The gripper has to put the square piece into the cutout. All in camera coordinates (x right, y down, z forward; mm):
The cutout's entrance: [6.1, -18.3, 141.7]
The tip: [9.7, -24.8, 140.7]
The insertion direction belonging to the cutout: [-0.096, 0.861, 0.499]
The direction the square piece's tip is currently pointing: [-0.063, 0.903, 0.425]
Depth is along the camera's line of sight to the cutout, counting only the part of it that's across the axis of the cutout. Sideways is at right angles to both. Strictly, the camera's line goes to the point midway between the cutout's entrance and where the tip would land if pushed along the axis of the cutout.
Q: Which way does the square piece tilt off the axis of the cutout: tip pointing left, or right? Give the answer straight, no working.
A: Right
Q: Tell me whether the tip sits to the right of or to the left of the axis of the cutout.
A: Right
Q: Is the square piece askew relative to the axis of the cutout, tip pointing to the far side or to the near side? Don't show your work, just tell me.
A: Near side
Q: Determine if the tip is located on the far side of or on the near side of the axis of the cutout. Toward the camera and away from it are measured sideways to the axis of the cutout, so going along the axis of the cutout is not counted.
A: Far side
